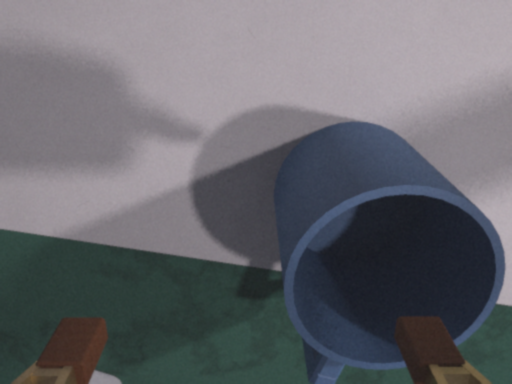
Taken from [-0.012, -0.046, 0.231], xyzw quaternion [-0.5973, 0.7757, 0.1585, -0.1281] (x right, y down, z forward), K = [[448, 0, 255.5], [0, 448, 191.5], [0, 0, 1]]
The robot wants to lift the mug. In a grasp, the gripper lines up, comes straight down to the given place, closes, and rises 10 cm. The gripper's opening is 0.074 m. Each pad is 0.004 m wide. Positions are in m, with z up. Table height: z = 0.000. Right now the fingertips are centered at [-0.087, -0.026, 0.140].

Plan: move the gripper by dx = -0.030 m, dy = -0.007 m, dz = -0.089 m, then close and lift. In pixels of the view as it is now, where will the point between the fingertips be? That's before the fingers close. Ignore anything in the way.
[281, 244]

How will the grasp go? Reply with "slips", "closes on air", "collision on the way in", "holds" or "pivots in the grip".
holds

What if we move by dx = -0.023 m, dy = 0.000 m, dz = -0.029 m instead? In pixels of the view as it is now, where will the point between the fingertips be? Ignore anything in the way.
[269, 321]

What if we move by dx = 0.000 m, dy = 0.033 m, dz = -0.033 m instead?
[154, 280]
